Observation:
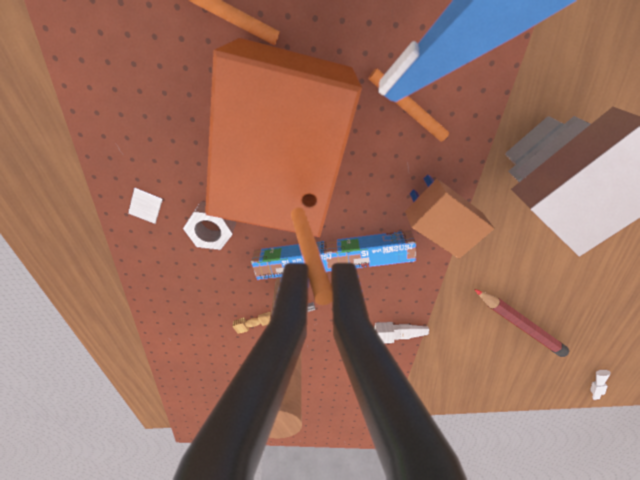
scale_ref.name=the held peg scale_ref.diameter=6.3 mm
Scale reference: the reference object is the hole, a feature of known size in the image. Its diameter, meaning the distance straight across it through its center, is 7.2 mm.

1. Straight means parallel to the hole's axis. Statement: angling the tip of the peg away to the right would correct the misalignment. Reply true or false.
true
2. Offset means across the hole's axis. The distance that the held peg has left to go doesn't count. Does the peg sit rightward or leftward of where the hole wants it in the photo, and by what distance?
Leftward, 4.5 mm
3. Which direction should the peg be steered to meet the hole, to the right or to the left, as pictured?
It should be steered to the right.
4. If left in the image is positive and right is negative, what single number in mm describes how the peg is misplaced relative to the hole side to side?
+4.5 mm
